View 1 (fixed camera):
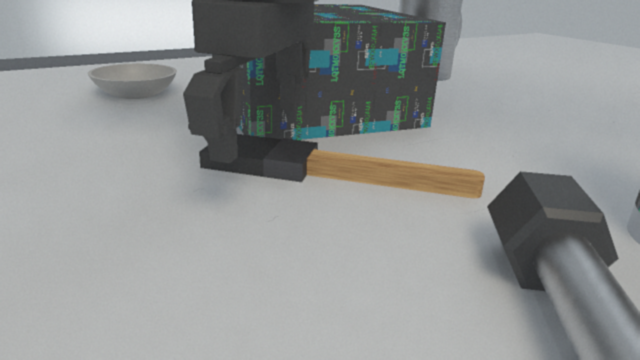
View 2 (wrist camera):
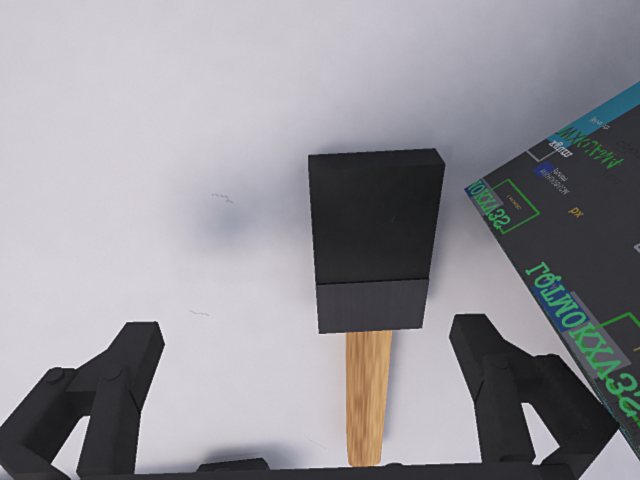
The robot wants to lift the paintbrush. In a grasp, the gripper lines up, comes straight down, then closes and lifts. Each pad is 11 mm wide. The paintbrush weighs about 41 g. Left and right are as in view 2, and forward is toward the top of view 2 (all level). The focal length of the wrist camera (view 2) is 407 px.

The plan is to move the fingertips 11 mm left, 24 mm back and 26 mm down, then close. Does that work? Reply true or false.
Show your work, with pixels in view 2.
Open fingertips: (166, 325) and (395, 320)
Their height above the table: 8 mm
Way in: a finger hits the paintbrush at (423, 318).
Answer: false
